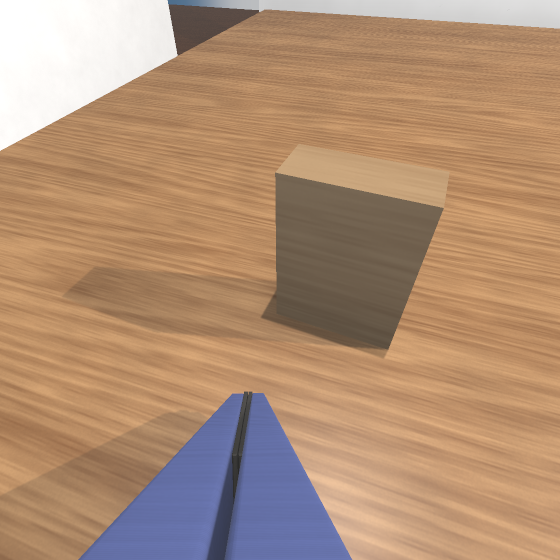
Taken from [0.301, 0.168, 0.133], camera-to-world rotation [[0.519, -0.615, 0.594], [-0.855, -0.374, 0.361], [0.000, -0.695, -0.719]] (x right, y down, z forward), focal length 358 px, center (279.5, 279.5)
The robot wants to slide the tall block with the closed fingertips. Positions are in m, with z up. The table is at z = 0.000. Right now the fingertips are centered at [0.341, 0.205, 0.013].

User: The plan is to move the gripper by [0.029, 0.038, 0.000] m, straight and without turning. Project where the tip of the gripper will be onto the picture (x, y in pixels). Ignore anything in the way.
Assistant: [214, 308]

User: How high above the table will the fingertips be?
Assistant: 0.013 m

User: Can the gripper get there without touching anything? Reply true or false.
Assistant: true

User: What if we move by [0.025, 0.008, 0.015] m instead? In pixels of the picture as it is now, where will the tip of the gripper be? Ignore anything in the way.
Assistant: [268, 322]

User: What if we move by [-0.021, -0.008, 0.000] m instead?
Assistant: [229, 481]
